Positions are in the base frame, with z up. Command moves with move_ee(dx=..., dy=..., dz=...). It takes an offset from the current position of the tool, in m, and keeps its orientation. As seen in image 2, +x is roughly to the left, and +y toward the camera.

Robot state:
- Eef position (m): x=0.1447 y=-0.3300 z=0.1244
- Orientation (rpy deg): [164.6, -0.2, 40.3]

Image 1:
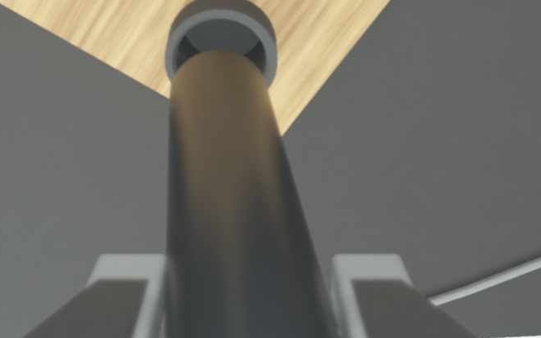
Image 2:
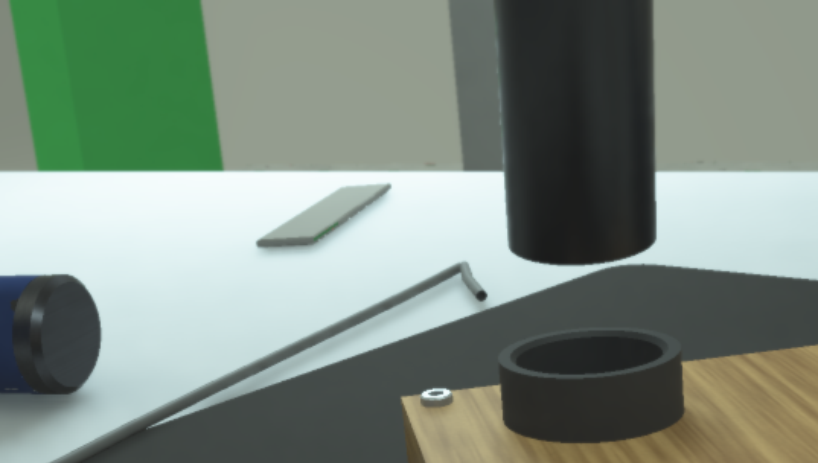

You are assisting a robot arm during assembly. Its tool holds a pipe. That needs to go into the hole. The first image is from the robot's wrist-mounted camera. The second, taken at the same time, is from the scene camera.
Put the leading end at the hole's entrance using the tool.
move_ee(dx=0.0001, dy=-0.0001, dz=-0.0178)
